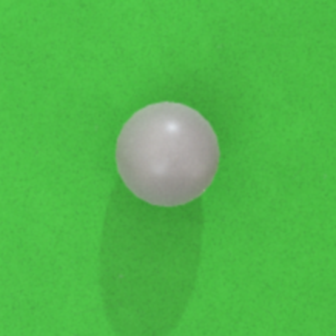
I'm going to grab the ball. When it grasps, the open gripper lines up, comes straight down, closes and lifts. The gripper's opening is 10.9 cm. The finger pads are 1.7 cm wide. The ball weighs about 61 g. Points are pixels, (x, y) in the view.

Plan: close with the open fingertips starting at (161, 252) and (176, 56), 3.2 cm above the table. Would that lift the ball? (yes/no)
yes
